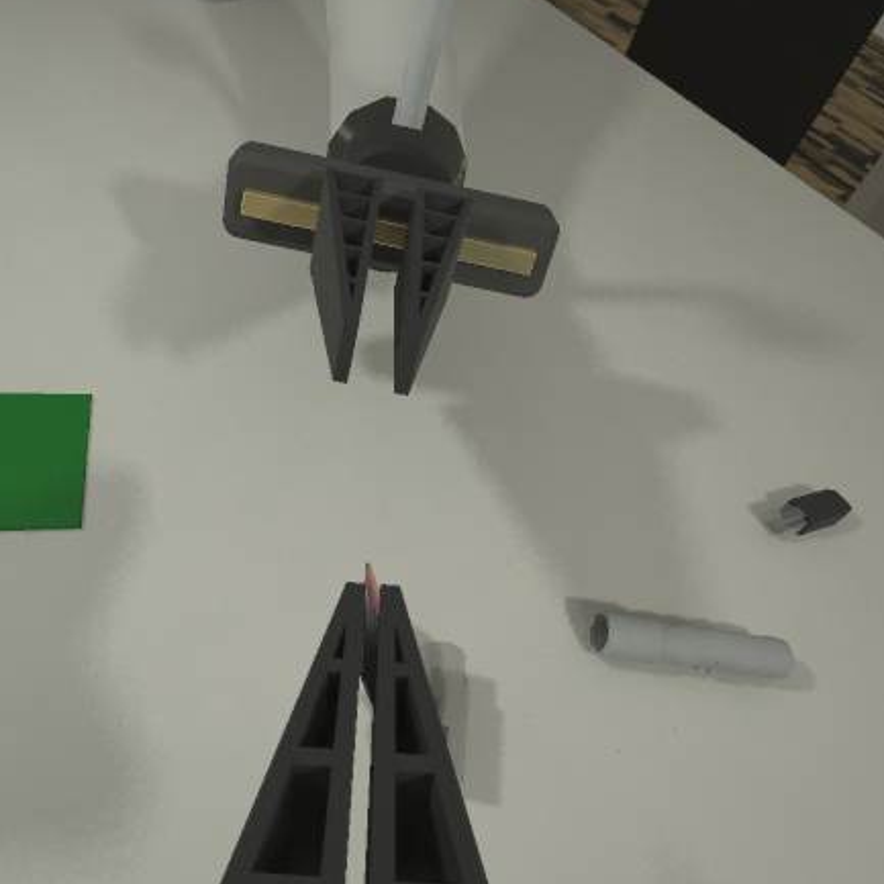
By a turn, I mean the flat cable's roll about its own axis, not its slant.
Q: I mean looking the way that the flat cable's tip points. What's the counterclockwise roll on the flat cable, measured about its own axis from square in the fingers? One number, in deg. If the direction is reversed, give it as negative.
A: +20

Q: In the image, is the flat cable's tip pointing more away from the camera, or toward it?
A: away

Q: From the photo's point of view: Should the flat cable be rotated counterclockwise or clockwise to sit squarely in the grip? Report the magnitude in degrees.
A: clockwise, 20°
